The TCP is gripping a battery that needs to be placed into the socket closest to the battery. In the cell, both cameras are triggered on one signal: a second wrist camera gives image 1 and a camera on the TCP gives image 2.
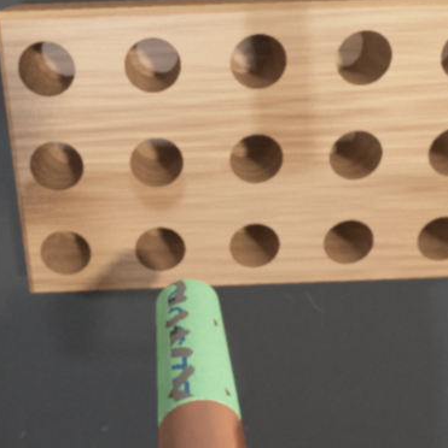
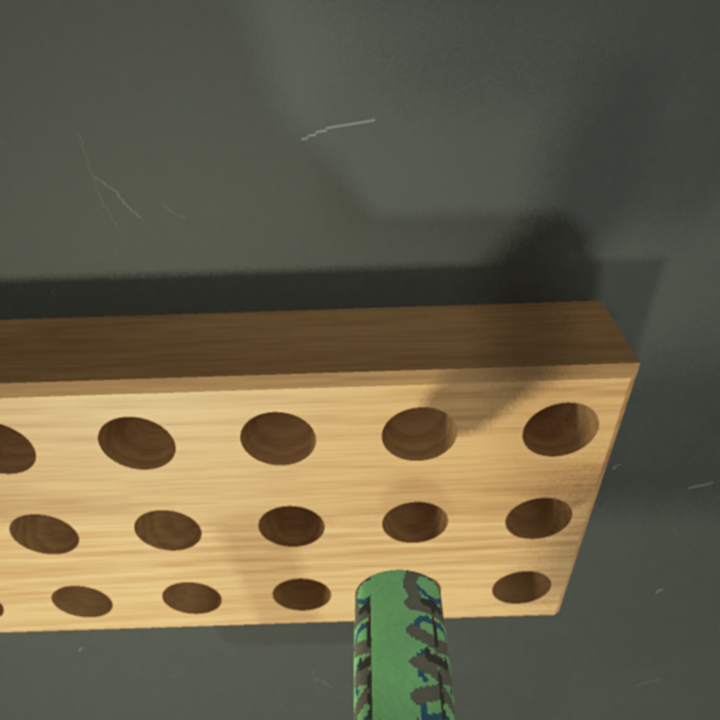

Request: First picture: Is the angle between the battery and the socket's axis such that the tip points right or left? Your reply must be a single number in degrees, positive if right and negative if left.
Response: -1
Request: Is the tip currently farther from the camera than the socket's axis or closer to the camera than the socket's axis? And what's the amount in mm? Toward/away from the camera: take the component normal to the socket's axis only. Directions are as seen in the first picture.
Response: 6 mm closer
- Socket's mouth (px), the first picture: (160, 249)
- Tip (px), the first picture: (187, 303)
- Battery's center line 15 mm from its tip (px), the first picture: (193, 359)
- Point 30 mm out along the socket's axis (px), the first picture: (160, 326)
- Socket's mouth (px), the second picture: (419, 435)
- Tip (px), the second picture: (397, 593)
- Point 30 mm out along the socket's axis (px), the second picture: (437, 568)
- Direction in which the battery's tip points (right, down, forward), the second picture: [0.00, -0.59, 0.81]
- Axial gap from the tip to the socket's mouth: 30 mm
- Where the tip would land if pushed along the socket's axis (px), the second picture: (387, 458)
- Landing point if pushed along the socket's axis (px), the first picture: (181, 229)
